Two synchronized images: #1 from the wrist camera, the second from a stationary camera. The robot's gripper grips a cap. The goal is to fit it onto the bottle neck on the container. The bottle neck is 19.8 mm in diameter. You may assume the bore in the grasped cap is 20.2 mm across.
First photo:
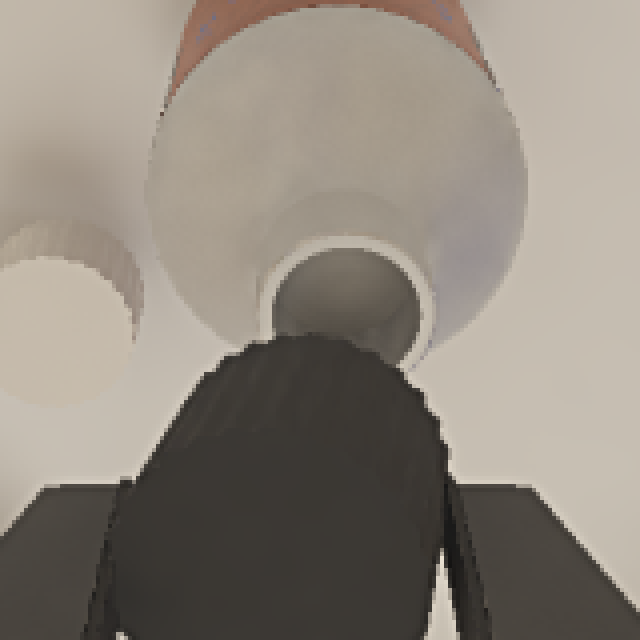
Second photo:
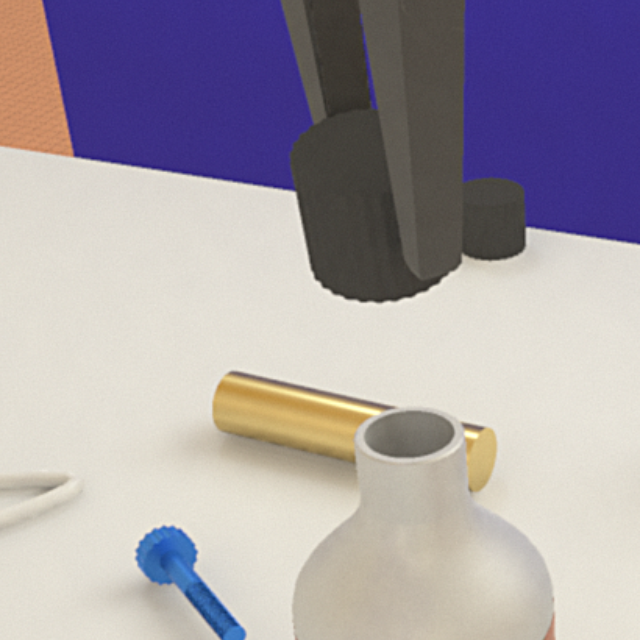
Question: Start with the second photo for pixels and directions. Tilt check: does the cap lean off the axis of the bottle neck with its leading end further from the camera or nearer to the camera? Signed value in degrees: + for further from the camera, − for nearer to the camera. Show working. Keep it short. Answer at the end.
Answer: Leading end at (383, 257)
20 mm back along its center line: (367, 153)
If it were straight, that would be at (372, 140)
The difference has a component of 9.6 px nearer to the camera
At about 2.5 px/mm, that's 9.6 / 2.5 = 3.8 mm
Its tail end leans asin(3.8 / 20) = 11° that way, so its leading end points further from the camera
Answer: 11
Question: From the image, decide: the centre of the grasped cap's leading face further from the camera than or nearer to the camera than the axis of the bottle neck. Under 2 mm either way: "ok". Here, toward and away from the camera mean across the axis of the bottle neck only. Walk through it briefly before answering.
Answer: The second photo: leading end at (383, 257), bottle neck at (409, 433)
The first photo: leading end at (309, 467), bottle neck at (346, 316)
Let g be the gap along the axis, d the offset away from the second photo's camera, and s the offset to the right in the second photo
s ≈ -1.6 mm
In the second photo it looks 29.0 mm out along the axis: 0.85 g + 0.53 d = 29.0
In the first photo it looks -4.1 mm across the axis (right is positive): 0.91 d - 0.41 s = -4.1
Solving: g = 37.4 mm, d = -5.2 mm
Answer: Nearer
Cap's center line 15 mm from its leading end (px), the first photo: (279, 548)
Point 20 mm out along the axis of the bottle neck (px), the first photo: (353, 404)
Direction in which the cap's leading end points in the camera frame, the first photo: [0.17, -0.22, 0.96]
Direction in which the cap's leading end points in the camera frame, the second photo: [0.00, 0.68, 0.74]
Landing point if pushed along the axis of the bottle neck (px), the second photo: (401, 450)
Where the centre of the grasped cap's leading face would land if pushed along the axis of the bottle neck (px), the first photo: (306, 288)
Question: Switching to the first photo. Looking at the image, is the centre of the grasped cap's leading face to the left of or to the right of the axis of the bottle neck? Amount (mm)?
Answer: Left, 4.2 mm
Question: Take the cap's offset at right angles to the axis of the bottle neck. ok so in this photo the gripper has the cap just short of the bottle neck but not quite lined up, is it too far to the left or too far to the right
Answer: too far to the left
